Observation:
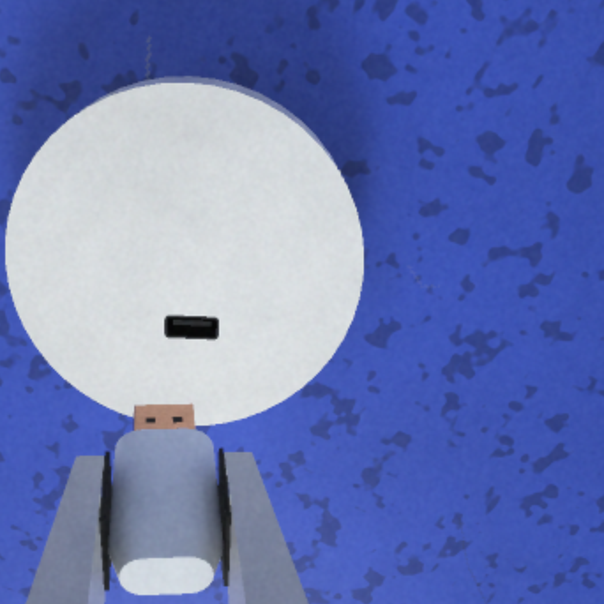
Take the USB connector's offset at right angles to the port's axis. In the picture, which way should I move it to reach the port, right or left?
right

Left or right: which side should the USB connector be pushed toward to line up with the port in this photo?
right

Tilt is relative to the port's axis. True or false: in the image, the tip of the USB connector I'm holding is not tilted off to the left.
False

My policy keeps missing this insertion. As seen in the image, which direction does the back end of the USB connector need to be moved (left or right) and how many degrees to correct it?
Left, 7 degrees

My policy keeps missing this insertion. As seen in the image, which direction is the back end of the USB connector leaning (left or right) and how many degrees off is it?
Right, 7 degrees

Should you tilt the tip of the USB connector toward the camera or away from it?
away
